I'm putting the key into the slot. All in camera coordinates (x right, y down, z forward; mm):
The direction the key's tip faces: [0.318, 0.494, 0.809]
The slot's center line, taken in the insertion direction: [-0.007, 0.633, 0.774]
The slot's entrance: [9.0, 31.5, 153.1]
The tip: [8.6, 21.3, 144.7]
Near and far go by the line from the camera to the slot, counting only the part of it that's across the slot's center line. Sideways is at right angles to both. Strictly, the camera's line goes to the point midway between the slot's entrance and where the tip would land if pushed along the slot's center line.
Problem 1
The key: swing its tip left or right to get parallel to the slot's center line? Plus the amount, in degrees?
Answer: left, 18°
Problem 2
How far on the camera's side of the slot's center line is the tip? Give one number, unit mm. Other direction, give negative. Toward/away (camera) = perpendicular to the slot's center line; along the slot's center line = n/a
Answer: -2.5
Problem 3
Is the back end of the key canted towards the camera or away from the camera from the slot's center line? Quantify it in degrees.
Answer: towards, 10°
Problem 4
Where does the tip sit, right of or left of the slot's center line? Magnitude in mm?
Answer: left, 0.8 mm
